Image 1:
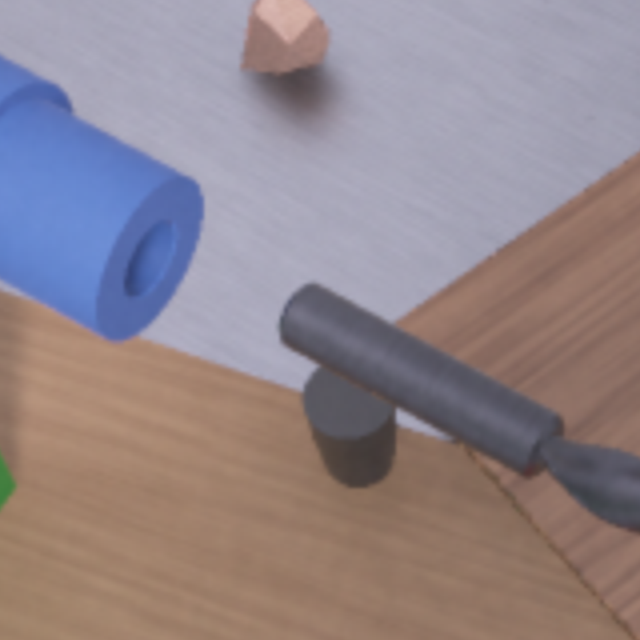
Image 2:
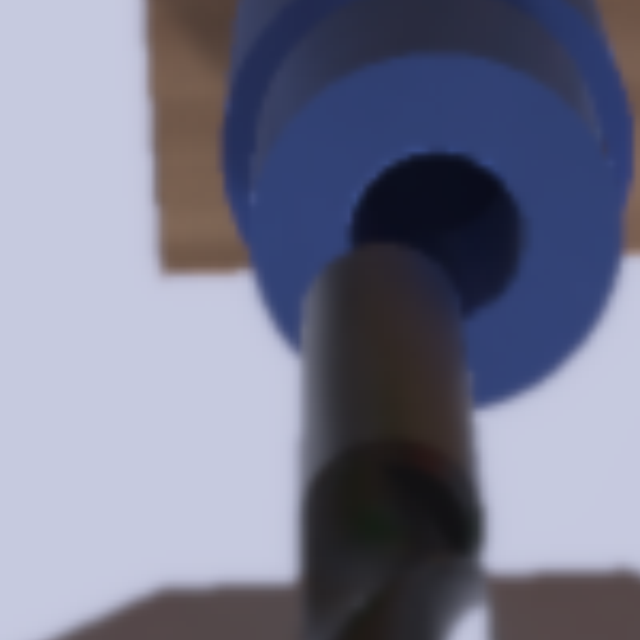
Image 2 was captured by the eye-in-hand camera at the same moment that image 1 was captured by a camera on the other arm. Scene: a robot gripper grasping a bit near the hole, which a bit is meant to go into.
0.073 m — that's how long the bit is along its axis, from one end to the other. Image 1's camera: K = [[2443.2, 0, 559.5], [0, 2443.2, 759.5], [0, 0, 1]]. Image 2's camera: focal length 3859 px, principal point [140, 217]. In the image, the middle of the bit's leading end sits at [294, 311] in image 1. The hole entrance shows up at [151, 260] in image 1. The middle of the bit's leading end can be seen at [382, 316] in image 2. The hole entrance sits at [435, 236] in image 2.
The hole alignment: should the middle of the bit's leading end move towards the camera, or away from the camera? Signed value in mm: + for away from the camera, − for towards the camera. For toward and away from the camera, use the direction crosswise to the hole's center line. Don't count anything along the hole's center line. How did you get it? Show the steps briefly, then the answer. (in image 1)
Image 1: leading end at [294, 311], hole at [151, 260]
Image 2: leading end at [382, 316], hole at [435, 236]
Let g be the gap along the axis, d the offset away from image 1's camera, and s the offset downward in image 1
s ≈ -2.6 mm
In image 1 it looks 16.0 mm out along the axis: 0.91 g + 0.42 d = 16.0
In image 2 it looks 3.6 mm out along the axis: 0.25 g - 0.91 d - 0.33 s = 3.6
Solving: g = 16.8 mm, d = 1.6 mm
So: -1.6

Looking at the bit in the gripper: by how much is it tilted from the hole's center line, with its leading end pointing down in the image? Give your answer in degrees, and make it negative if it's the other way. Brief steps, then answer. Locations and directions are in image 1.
Leading end at [294, 311]
30 mm back along its center line: [528, 438]
If it were straight, that would be at [528, 438]
The difference has a component of 0.0 px up in the image
At about 9.42 px/mm, that's 0.0 / 9.42 = 0.0 mm
Its tail end leans asin(0.0 / 30) = 0° that way
So: 0

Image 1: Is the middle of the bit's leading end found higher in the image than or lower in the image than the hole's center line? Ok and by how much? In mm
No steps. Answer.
2.6 mm higher
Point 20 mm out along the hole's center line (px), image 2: [446, 341]
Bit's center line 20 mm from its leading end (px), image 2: [387, 440]
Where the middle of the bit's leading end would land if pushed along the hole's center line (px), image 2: [378, 229]
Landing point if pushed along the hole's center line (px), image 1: [167, 242]
